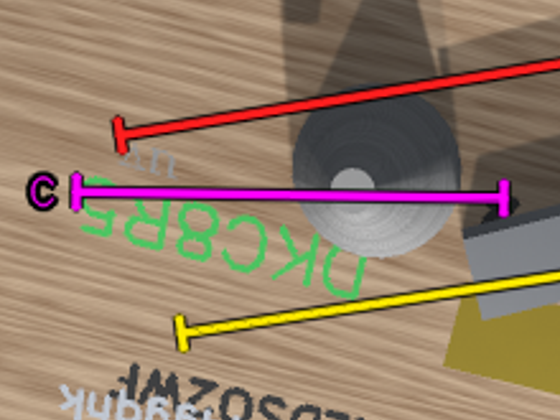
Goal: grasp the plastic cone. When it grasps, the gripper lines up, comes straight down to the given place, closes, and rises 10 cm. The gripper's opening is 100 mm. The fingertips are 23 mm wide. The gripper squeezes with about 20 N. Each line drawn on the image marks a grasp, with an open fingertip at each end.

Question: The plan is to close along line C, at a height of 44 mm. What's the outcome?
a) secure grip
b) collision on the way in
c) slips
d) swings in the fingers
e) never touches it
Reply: a
